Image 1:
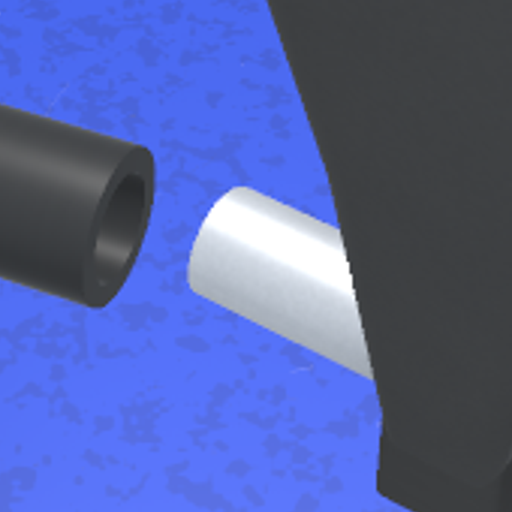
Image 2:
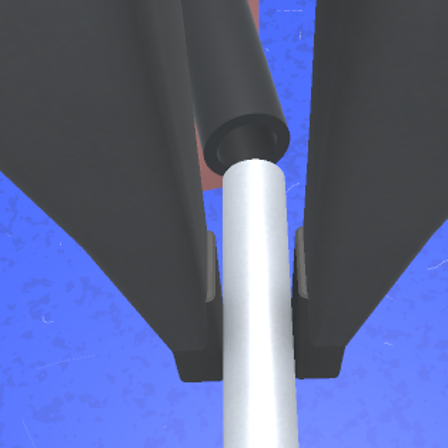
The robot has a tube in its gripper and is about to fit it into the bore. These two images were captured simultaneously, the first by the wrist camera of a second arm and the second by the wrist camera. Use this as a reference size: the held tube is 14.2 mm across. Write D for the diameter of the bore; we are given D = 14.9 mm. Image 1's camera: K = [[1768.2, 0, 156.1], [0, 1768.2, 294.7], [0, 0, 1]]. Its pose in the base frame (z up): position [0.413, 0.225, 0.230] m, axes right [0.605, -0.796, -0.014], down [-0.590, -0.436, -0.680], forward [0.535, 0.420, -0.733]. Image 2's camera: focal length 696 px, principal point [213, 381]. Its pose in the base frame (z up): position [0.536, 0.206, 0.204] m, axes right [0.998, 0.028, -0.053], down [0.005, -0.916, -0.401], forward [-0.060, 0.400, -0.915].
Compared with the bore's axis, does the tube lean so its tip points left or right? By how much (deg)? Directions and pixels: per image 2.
11 degrees right

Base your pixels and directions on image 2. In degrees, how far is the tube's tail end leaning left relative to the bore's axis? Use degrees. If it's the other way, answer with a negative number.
+11

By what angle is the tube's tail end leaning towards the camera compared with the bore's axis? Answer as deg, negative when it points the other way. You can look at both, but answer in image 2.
+3

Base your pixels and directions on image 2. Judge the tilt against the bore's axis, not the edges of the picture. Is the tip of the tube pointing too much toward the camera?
No

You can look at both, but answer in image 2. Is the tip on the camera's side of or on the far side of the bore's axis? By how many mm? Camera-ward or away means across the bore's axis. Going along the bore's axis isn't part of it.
5 mm to the camera's side

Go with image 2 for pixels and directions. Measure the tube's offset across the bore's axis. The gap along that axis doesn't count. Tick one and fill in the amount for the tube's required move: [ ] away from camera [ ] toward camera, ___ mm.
Away from camera, 5 mm

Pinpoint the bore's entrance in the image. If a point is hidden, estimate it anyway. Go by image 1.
[120, 227]

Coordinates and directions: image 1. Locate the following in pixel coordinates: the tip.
[221, 240]

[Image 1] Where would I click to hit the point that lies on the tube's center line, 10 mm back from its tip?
[291, 273]

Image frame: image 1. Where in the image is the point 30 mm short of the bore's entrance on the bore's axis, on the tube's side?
[343, 298]

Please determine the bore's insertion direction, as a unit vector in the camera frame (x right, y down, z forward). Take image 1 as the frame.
[-0.91, -0.30, 0.29]

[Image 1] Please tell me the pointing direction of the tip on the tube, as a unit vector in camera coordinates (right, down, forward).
[-0.81, -0.41, 0.42]

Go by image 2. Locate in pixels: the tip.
[253, 181]

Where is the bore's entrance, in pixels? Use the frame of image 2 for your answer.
[246, 147]

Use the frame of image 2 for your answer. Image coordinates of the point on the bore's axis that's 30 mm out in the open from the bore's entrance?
[275, 248]

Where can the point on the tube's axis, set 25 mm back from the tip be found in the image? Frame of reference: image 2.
[256, 273]

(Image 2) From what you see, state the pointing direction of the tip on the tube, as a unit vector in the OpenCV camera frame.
[0.00, -0.91, 0.42]

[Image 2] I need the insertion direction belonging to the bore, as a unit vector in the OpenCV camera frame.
[-0.19, -0.89, 0.40]

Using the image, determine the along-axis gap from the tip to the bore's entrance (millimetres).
15

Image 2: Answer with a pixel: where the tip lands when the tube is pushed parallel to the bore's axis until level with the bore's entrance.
[240, 133]

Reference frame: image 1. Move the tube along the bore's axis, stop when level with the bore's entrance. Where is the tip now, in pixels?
[113, 206]
